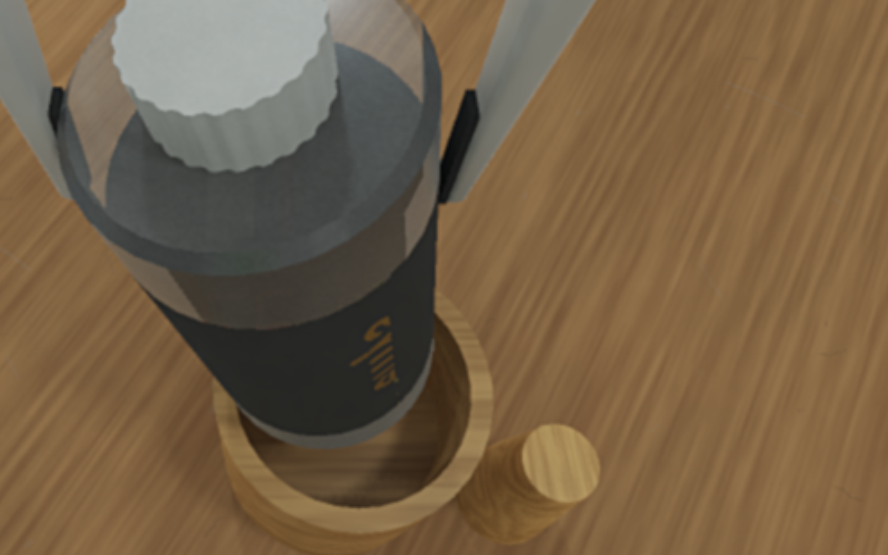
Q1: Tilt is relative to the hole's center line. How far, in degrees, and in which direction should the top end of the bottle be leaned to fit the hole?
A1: 10° to the right

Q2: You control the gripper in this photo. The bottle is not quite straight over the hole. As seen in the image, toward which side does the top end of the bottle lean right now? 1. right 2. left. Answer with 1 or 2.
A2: 2

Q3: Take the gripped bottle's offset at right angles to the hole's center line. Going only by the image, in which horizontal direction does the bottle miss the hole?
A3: Leftward

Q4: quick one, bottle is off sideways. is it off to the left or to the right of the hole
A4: to the left

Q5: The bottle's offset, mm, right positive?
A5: -9.2 mm

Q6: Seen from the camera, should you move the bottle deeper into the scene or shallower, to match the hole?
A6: Shallower

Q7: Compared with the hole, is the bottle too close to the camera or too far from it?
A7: Too far

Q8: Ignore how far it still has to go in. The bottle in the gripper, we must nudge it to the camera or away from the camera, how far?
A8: To the camera, 5.1 mm.
